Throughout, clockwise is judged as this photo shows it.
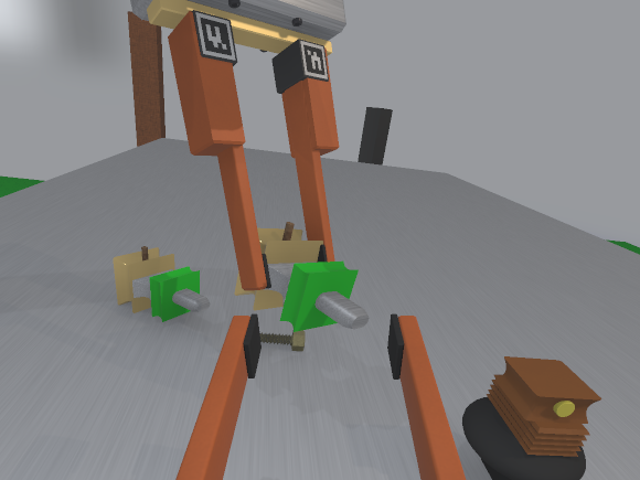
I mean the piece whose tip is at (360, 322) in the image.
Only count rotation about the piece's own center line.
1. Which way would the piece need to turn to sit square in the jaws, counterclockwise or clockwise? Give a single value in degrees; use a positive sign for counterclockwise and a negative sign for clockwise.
7
